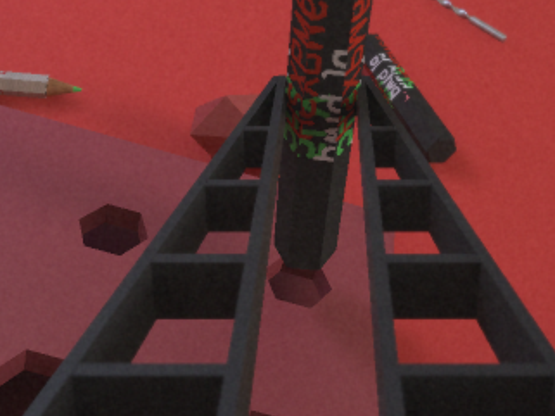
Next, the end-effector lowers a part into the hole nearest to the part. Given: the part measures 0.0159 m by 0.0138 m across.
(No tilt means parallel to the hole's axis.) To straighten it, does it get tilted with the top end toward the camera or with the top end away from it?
Top away
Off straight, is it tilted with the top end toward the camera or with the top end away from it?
Top toward
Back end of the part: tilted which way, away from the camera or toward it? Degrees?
Toward the camera, 6°
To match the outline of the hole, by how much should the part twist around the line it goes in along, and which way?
Clockwise, 5°.
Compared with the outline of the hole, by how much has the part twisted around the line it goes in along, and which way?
Anticlockwise, 5°.
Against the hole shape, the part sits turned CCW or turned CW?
CCW
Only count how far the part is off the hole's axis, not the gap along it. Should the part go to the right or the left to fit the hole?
It should go to the right.
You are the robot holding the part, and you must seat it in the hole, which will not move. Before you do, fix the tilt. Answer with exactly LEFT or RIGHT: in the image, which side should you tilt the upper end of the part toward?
RIGHT
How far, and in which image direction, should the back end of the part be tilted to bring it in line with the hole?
8° to the right
